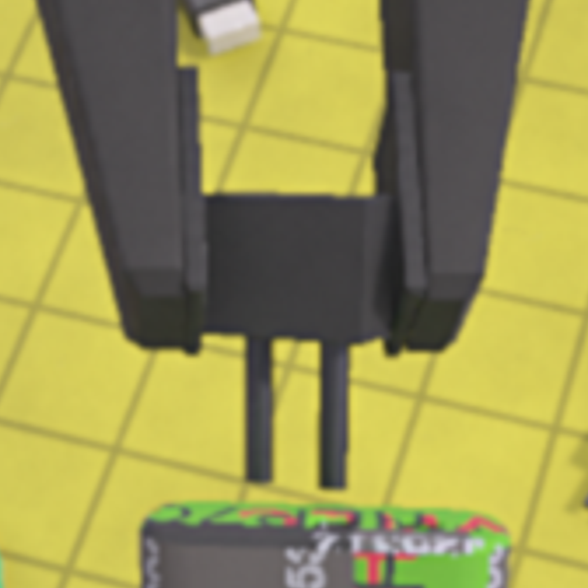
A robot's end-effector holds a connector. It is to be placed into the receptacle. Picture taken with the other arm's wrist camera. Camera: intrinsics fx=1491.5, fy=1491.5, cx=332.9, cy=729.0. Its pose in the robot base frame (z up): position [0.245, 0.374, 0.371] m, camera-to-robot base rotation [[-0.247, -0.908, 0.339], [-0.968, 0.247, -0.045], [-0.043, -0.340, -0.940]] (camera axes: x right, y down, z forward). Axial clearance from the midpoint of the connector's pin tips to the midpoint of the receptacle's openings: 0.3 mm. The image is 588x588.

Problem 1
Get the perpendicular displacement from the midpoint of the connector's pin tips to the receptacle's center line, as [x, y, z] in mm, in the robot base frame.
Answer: [-10.8, -5.6, 9.3]

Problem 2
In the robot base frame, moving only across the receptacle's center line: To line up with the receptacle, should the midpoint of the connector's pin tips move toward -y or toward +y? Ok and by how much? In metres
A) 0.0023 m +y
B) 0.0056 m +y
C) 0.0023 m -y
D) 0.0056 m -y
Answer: D

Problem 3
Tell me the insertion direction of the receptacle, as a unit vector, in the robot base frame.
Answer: [-0.70, 0.24, -0.67]

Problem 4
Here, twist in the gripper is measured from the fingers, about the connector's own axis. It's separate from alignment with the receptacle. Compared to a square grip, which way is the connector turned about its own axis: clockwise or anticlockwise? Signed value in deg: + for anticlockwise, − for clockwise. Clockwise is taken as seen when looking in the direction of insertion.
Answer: -29.4

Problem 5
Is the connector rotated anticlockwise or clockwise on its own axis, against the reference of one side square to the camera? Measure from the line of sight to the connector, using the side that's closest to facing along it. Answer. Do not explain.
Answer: clockwise

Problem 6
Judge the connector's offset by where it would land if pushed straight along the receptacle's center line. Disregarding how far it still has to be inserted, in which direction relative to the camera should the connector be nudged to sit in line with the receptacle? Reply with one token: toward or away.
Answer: toward

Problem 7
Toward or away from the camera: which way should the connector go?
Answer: Toward the camera

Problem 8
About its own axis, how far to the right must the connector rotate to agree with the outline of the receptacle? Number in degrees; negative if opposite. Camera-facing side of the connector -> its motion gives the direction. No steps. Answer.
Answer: 21.9

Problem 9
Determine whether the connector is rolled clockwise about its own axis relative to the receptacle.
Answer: yes
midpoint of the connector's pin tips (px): (295, 484)
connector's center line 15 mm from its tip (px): (296, 331)
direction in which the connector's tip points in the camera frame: [-0.02, 0.93, 0.37]
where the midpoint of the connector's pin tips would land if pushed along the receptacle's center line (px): (295, 487)
